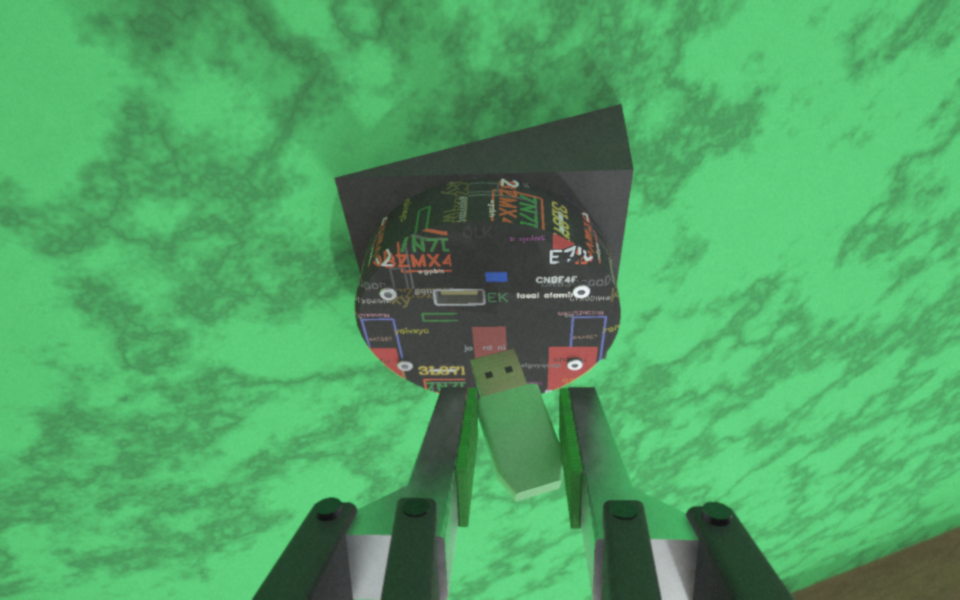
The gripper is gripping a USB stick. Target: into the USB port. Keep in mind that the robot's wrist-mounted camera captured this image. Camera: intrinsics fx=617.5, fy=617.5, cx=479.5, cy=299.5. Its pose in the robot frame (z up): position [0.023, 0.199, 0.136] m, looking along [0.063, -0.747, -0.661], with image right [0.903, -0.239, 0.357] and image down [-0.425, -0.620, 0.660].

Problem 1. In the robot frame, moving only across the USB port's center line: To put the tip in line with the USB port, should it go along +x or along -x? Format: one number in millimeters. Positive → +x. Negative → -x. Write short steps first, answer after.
Move right ≈ -9.5 mm, along [0.88, -0.28, 0.39]
Move to the far side ≈ -10.5 mm, along [-0.28, -0.96, -0.04]
x: -9.5 × 0.88 + -10.5 × -0.28 = -5.4 mm
Answer: -5.4

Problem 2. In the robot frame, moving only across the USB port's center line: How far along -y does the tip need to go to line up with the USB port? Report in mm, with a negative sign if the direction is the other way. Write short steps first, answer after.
Move right ≈ -9.5 mm, along [0.88, -0.28, 0.39]
Move to the far side ≈ -10.5 mm, along [-0.28, -0.96, -0.04]
y: -9.5 × -0.28 + -10.5 × -0.96 = 12.7 mm
Answer: -12.7

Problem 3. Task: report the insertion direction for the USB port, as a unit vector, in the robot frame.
[0.38, -0.08, -0.92]

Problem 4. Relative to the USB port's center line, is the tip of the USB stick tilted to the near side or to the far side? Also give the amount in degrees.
near side, 9 degrees

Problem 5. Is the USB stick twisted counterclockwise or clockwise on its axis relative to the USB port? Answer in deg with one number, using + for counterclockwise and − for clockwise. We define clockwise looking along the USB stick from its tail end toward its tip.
0

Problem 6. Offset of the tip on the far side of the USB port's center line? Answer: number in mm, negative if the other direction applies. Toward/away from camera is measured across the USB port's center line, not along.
10.5

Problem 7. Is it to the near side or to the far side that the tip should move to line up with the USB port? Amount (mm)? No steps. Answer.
near side, 10.5 mm

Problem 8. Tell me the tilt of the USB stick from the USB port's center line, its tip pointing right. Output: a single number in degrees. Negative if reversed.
-19

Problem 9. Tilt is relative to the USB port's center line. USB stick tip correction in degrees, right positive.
19

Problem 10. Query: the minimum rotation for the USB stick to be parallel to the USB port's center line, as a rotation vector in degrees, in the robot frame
[-13, -15, -4]

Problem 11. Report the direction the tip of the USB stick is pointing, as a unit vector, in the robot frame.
[0.12, 0.16, -0.98]

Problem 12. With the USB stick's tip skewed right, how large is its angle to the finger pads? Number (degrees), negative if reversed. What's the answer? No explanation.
-18
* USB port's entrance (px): (459, 297)
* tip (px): (492, 357)
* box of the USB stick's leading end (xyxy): [470, 347, 514, 367]
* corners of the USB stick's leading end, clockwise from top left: (470, 359), (514, 347), (514, 355), (470, 367)
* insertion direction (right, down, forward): [0.04, -0.72, 0.69]
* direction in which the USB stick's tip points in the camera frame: [-0.28, -0.80, 0.54]
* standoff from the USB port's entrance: 11.2 mm
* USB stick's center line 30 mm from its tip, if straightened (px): (489, 460)
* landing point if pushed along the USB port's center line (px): (493, 325)
